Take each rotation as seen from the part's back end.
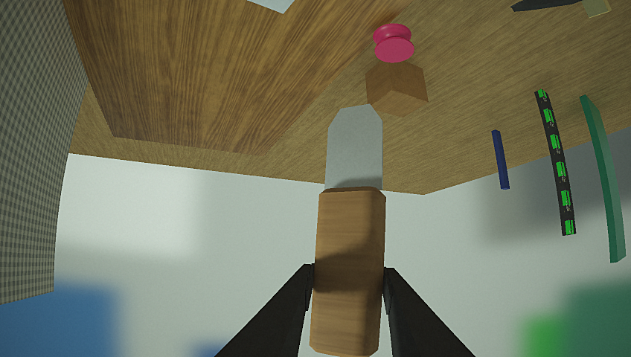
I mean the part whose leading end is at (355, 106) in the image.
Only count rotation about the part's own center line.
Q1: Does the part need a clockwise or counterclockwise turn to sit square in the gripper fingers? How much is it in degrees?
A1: clockwise, 24 degrees
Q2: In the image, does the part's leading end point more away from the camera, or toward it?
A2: away
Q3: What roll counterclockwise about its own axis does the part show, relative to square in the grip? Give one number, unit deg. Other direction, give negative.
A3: 24
